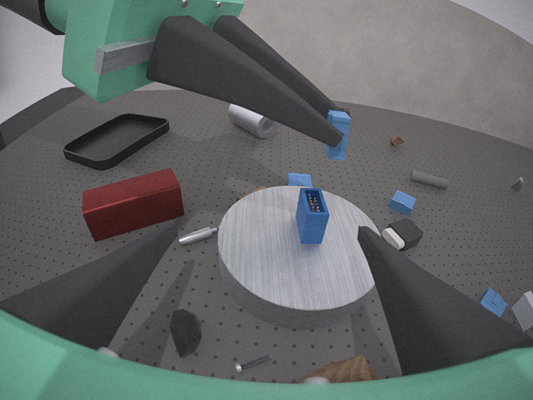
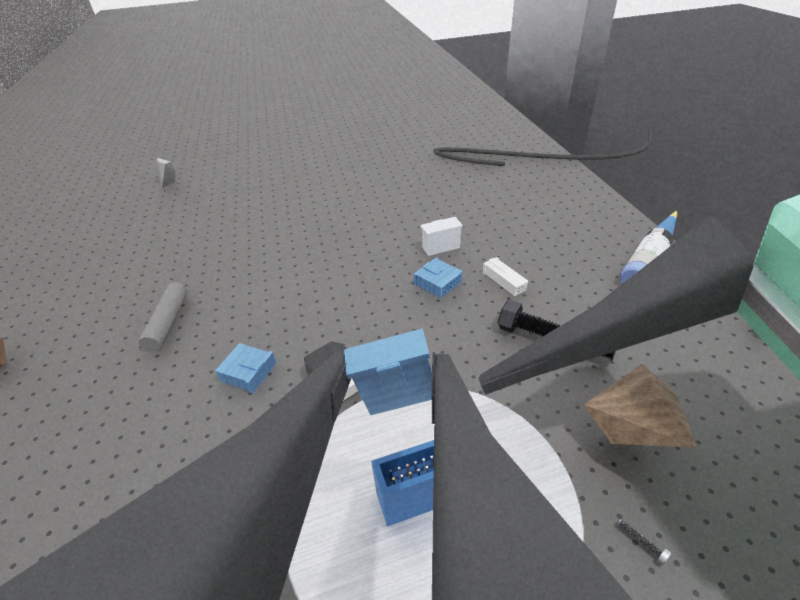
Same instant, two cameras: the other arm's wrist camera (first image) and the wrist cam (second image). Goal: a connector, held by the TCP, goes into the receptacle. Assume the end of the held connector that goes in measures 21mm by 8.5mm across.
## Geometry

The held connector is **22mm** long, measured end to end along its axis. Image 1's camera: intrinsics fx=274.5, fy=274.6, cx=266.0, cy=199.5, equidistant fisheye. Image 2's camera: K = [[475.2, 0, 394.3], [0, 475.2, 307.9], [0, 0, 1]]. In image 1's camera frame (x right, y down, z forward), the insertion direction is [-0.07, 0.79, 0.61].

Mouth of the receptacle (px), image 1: [314, 200]
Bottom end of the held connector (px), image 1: [333, 153]
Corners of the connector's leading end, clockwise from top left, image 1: [324, 147], [339, 149], [344, 160], [327, 158]
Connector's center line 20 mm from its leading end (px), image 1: [339, 117]
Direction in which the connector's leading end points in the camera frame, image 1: [-0.06, 0.89, 0.45]
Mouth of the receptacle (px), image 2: [412, 465]
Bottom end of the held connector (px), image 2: [402, 395]
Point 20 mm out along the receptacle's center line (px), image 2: [411, 432]
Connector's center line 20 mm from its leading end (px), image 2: [386, 355]
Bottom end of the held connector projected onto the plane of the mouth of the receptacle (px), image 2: [406, 451]
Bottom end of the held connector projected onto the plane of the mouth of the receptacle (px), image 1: [323, 200]

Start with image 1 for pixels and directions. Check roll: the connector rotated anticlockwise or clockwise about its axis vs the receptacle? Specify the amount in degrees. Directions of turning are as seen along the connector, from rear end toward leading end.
Clockwise, 11°

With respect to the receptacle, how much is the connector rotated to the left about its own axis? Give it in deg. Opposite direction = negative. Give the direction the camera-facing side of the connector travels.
11

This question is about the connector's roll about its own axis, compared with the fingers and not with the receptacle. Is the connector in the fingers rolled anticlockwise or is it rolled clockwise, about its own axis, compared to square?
Anticlockwise

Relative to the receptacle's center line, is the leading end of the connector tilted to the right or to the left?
Right

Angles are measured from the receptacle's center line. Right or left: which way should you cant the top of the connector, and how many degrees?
Right, 3 degrees

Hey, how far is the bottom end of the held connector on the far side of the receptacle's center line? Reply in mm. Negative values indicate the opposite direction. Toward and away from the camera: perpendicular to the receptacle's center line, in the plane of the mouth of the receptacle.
2.2

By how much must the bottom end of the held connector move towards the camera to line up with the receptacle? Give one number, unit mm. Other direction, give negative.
2.2

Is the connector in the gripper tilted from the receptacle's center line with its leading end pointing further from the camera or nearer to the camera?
Nearer

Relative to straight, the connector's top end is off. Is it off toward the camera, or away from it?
away
